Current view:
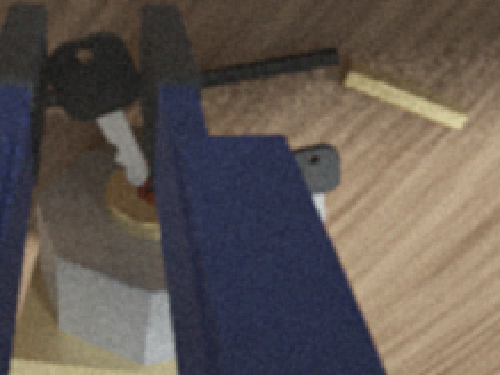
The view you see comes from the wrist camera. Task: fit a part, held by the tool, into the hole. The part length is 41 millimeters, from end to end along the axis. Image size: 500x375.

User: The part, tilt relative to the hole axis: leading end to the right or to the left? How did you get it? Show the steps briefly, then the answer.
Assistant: Leading end at [139, 182]
30 mm back along its center line: [96, 82]
If it were straight, that would be at [144, 76]
The difference has a component of 48.0 px to the left
At about 4.36 px/mm, that's 48.0 / 4.36 = 11.0 mm
Its tail end leans asin(11.0 / 30) = 22° that way, so its leading end points to the right
Answer: right
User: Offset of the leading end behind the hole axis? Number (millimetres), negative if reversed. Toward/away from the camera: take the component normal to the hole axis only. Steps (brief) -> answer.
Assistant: Leading end at [139, 182], hole at [159, 190]
Gap along the axis ≈ 8.0 mm
Pushed straight in, it lands at [138, 206]
Its miss has a component of 17.2 px toward the viewer
Scale that way ≈ 2.34 px/mm
Offset = 17.2 / 2.34 = 7.4 mm
Answer: -7.4
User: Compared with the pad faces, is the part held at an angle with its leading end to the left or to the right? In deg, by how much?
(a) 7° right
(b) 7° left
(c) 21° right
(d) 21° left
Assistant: c
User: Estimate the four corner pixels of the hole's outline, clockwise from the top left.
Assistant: [146, 186], [172, 188], [172, 194], [146, 193]
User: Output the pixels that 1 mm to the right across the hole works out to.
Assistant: 3.7
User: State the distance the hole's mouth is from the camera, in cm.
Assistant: 17.3 cm
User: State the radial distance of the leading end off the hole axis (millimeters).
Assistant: 9.1 mm
